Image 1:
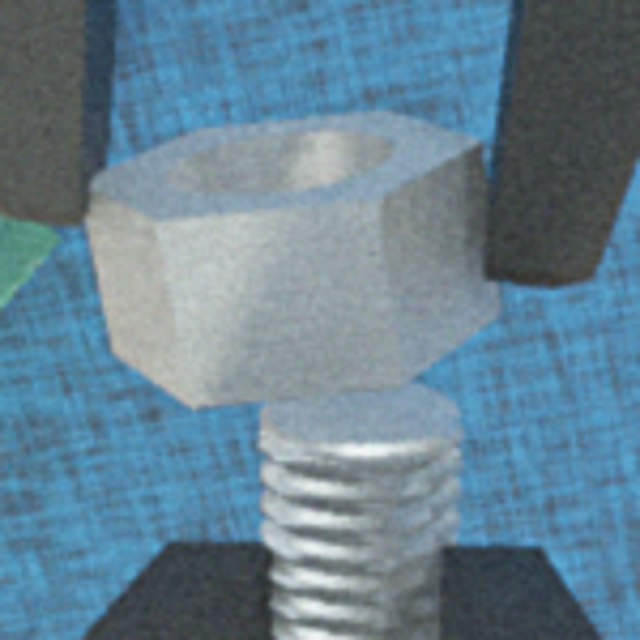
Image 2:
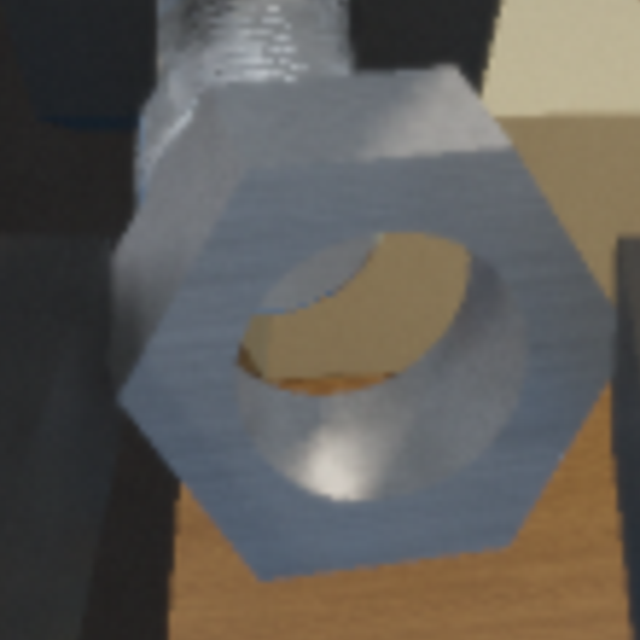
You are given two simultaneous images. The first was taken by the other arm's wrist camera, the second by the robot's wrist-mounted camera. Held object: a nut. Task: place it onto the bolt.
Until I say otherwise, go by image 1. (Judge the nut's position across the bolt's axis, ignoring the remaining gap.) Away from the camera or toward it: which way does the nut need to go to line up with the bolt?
toward
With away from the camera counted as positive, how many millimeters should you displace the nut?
-2.6 mm
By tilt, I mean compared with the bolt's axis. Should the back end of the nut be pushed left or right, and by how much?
Right, 8°
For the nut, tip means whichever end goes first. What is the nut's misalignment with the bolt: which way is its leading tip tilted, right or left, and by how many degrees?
Right, 8 degrees
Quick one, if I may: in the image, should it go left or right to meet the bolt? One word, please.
right
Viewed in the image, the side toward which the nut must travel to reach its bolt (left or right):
Right
